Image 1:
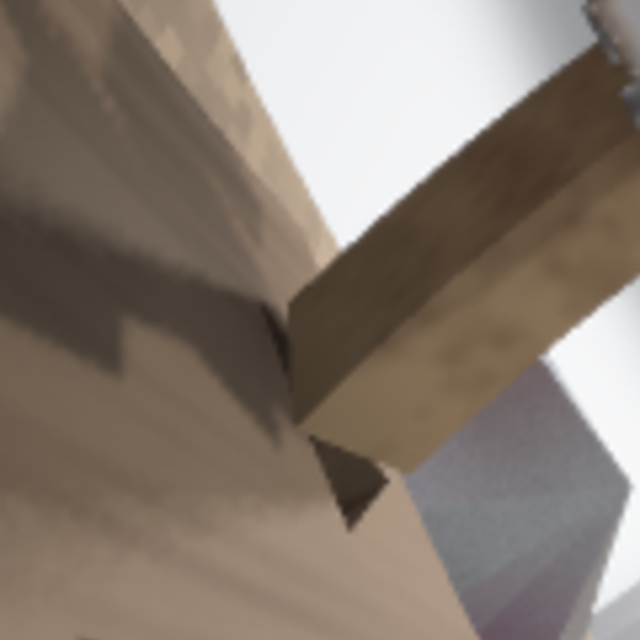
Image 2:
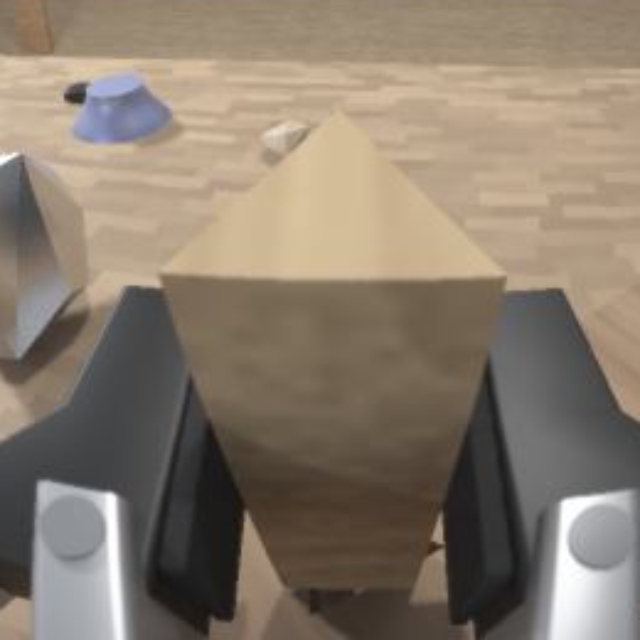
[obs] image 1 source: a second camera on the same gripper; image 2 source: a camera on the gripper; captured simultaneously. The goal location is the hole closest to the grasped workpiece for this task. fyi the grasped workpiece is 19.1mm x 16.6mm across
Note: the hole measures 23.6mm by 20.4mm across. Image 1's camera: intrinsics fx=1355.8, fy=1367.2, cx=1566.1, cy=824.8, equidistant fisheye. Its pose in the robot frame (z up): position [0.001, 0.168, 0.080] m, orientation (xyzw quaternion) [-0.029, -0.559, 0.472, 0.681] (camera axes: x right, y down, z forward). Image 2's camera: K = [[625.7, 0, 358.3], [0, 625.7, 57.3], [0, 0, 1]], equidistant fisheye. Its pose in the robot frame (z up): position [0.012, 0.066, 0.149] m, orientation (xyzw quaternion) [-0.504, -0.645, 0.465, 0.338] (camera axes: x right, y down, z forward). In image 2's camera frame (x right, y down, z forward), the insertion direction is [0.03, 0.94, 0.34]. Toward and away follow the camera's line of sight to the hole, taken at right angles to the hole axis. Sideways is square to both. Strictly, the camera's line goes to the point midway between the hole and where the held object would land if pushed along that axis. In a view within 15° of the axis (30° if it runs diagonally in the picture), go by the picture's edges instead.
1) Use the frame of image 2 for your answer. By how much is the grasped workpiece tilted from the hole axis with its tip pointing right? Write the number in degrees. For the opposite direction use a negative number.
-1
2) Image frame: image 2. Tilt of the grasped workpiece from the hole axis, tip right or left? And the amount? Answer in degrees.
Left, 1°
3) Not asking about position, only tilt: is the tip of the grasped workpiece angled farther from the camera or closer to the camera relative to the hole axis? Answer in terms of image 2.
Farther
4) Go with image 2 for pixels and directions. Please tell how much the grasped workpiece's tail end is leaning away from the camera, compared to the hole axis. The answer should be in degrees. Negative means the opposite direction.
-9
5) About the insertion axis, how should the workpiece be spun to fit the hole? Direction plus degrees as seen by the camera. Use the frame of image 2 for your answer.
CCW 30°
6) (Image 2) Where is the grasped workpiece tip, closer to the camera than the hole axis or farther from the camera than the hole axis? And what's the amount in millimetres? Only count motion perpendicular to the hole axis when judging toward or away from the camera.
Closer, 1.8 mm
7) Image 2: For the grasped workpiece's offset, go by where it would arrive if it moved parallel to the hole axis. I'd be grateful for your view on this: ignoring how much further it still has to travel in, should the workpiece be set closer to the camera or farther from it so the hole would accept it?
farther
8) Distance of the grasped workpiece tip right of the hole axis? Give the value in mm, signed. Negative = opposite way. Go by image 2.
-1.4
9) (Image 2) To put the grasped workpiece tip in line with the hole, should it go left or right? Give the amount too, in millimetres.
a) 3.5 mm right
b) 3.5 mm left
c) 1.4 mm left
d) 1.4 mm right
d
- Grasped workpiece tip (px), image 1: (331, 401)
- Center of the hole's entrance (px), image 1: (331, 435)
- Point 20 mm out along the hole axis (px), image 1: (528, 292)
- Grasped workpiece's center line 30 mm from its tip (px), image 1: (614, 157)
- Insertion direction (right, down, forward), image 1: [-0.73, 0.57, -0.37]
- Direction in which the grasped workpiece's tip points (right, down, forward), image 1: [-0.76, 0.61, -0.22]
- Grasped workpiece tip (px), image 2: (348, 557)
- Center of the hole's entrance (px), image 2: (357, 550)
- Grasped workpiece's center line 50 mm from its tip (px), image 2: (341, 411)
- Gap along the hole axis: 1.3 mm
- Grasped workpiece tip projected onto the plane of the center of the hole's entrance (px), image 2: (349, 560)
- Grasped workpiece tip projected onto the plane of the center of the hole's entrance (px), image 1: (319, 411)
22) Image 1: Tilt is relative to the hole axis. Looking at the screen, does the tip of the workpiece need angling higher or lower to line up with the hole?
Higher
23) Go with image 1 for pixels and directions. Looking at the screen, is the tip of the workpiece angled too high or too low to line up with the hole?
Too low
